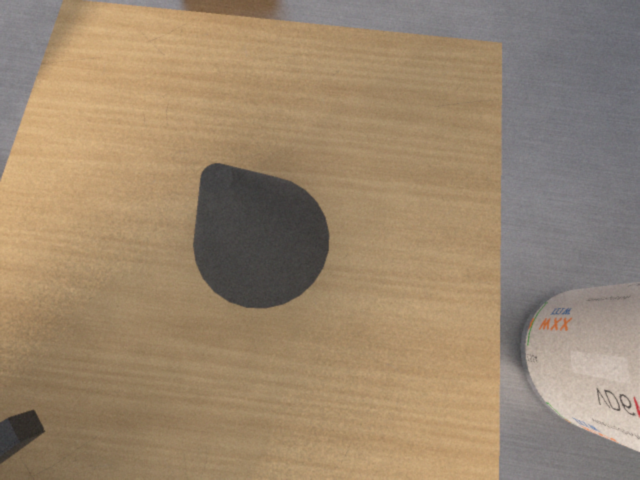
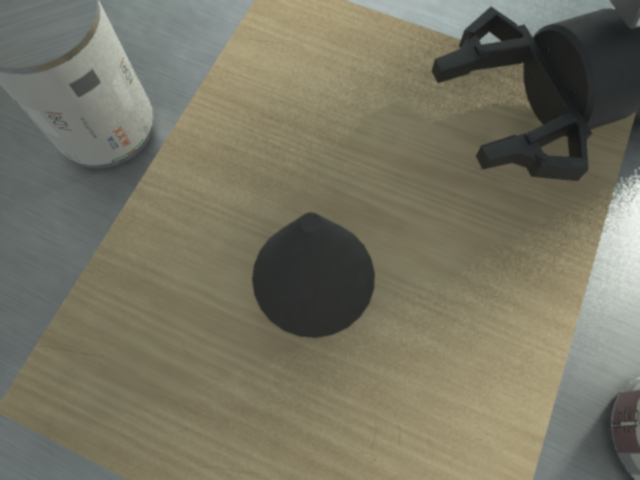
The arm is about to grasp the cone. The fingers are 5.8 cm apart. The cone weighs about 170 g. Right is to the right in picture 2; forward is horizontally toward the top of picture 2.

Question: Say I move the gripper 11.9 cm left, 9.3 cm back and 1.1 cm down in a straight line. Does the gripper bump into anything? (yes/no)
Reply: yes
